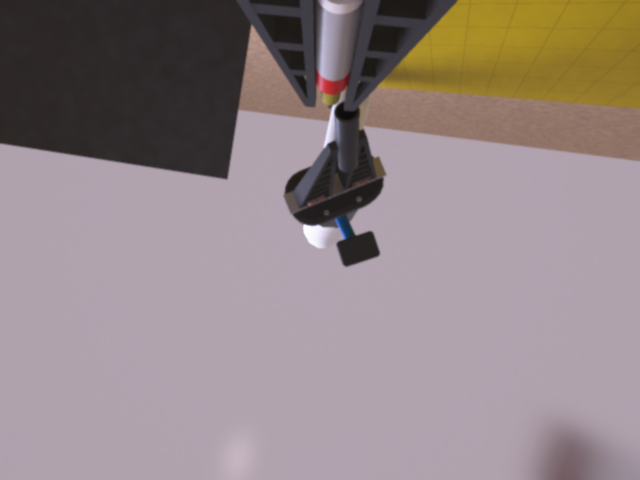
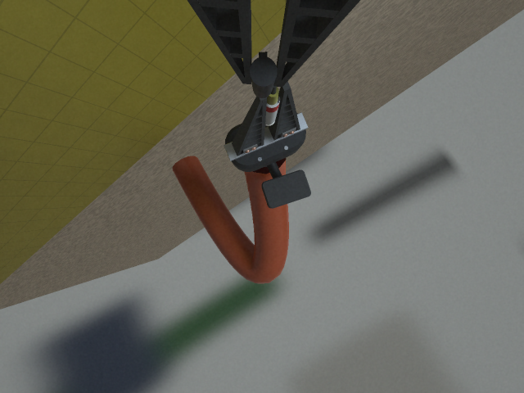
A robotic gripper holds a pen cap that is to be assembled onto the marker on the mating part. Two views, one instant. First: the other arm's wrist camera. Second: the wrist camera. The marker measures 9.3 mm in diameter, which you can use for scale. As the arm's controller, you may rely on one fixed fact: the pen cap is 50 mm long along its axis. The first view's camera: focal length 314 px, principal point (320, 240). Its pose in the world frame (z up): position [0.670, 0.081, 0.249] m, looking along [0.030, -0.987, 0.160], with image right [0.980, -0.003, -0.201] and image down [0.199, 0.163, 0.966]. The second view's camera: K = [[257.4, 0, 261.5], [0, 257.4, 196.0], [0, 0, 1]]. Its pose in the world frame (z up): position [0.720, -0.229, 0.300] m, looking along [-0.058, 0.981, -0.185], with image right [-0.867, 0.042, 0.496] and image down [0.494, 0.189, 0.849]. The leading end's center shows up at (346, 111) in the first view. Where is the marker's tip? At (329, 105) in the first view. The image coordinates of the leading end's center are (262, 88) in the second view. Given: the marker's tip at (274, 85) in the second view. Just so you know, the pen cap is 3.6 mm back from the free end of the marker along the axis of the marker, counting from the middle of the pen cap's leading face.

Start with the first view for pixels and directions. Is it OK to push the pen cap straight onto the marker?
Not yet. Swing the pen cap's rear end 8 deg left and 14 deg away from the camera, pivoting on its leading end. Move the pen cap 8.4 mm left. Then slide it straight on.
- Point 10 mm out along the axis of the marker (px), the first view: (329, 114)
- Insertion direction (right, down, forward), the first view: [0.01, -0.03, -1.00]
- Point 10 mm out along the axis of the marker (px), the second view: (275, 78)
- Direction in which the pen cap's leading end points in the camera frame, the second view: [-0.01, -0.26, 0.97]
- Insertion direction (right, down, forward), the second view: [-0.03, 0.01, 1.00]
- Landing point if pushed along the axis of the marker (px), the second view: (262, 90)
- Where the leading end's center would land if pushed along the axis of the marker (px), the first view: (347, 107)
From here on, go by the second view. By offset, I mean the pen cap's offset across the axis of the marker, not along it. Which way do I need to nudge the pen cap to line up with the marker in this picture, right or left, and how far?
Right, 7.2 mm
